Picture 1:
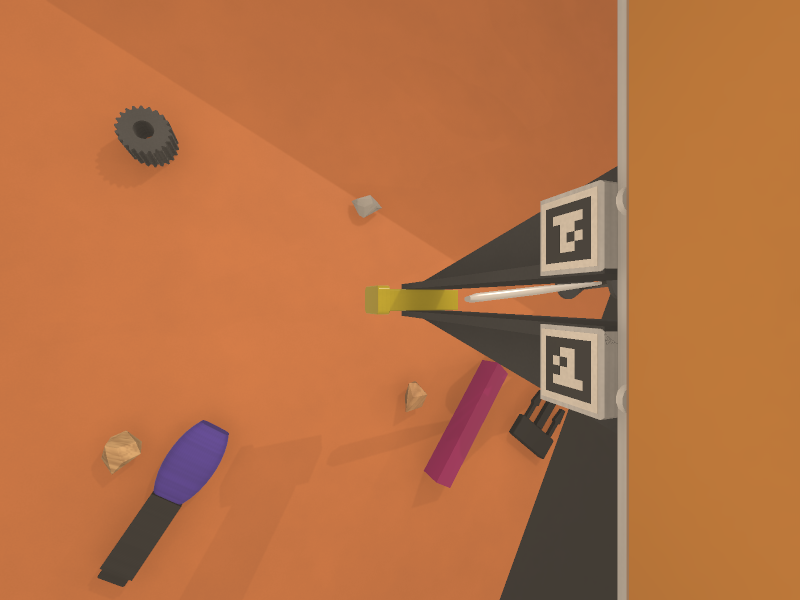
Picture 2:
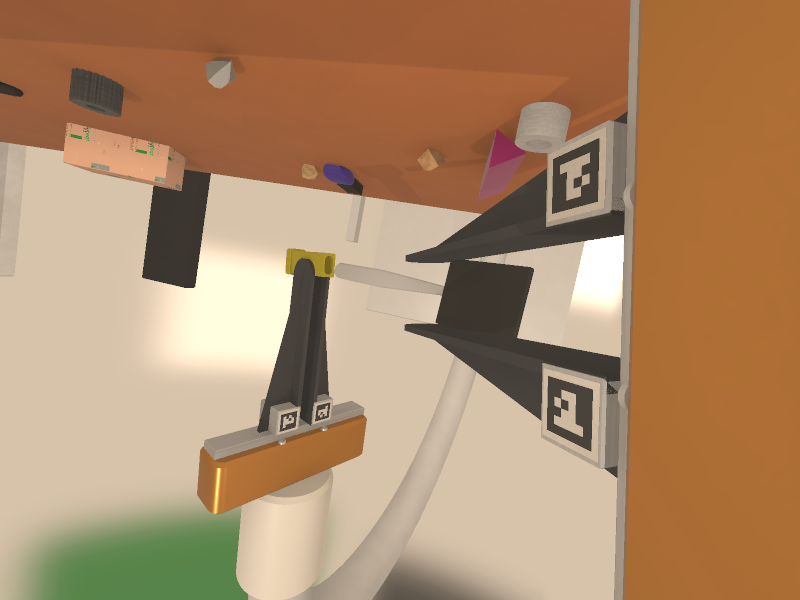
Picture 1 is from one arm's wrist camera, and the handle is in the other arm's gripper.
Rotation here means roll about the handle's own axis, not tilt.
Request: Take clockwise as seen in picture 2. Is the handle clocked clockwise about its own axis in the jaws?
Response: yes
